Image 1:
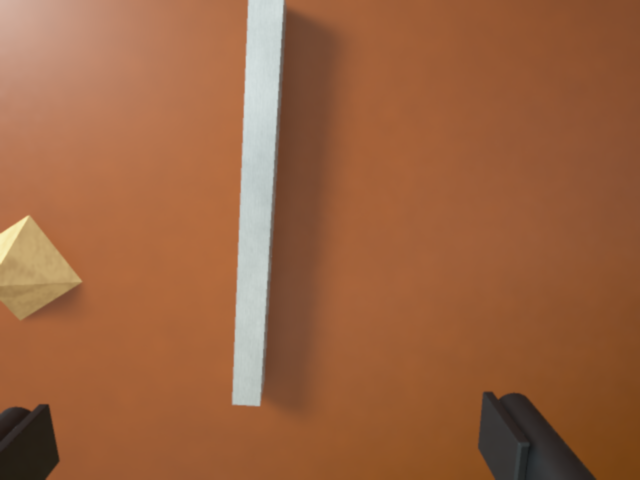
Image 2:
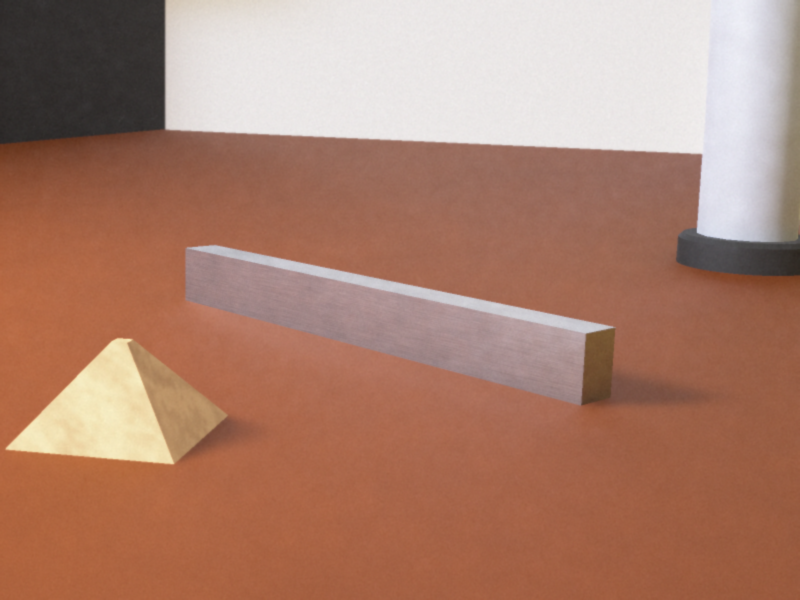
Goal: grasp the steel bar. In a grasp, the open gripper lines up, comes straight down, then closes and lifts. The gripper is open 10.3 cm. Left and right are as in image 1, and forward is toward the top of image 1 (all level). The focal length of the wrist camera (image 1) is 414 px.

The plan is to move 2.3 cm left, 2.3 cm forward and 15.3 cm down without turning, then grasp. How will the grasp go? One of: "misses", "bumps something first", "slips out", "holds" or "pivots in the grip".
misses

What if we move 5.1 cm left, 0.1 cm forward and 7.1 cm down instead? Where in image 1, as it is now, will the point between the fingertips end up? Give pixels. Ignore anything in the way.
[159, 308]

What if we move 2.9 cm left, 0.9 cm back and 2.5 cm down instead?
[183, 397]

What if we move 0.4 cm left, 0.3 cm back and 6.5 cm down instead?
[275, 323]

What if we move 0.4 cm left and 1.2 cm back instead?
[255, 468]

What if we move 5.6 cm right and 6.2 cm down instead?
[427, 316]

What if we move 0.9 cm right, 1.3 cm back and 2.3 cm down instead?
[306, 411]

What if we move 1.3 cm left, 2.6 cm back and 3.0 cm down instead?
[240, 433]
